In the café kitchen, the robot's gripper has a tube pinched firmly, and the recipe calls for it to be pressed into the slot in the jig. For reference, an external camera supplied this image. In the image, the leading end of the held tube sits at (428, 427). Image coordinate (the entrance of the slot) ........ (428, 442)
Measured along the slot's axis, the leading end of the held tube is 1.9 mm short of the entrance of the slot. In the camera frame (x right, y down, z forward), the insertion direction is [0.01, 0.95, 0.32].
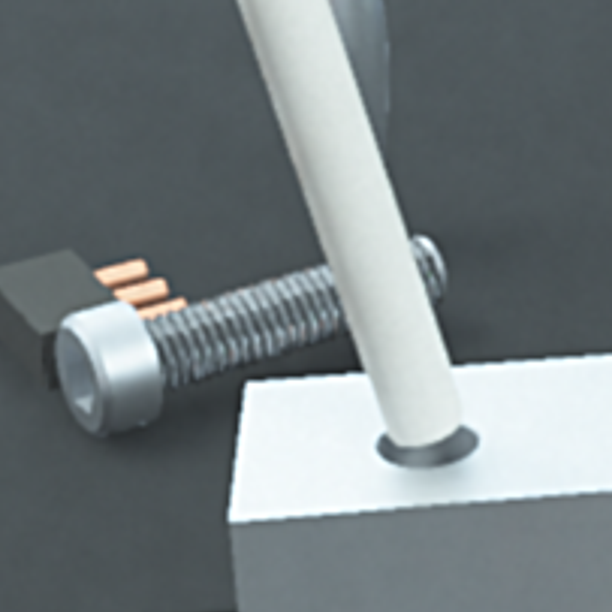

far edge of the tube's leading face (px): (427, 412)
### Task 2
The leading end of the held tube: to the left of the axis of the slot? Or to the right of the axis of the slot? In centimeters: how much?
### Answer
right, 0.01 cm
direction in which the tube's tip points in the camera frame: [0.24, 0.92, 0.32]
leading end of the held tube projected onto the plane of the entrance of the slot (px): (429, 443)
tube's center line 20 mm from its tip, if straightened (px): (417, 264)
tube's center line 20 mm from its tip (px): (374, 269)
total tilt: 13.6°
